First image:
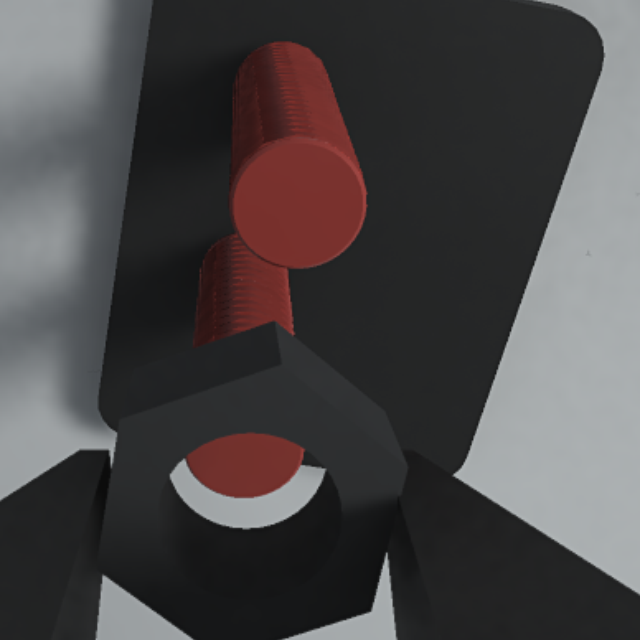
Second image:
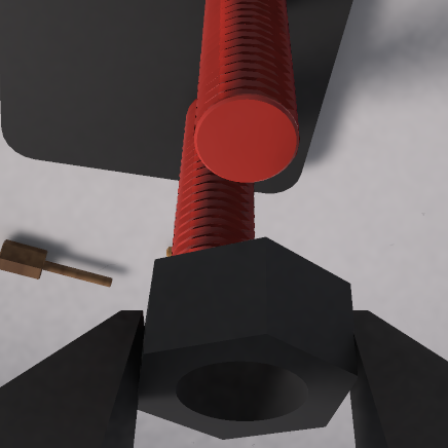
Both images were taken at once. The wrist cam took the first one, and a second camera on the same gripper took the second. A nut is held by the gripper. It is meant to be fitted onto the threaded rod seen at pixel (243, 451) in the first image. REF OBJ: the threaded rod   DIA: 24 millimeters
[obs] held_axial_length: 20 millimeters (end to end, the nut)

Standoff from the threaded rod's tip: 29.6 mm
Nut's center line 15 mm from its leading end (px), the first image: (248, 500)

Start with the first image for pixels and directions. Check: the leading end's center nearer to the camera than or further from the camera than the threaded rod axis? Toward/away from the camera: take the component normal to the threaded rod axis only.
Nearer

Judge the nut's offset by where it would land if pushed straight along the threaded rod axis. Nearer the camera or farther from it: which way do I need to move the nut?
Farther from it.
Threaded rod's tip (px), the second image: (246, 142)
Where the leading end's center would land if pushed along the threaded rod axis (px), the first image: (246, 363)
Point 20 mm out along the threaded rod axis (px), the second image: (246, 200)
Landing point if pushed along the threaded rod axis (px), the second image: (244, 208)
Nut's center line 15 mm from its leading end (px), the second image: (242, 367)
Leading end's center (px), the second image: (243, 301)
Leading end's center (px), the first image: (247, 456)

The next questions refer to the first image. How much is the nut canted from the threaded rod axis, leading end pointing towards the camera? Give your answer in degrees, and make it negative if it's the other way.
-9.9

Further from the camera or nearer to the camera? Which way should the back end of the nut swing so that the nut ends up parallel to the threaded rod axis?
Further
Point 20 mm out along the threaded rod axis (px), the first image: (243, 516)

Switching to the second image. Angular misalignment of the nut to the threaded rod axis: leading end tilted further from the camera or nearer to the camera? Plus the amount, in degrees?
Nearer, 9.9 deg

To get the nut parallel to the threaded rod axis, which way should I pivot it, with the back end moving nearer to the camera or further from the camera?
Nearer
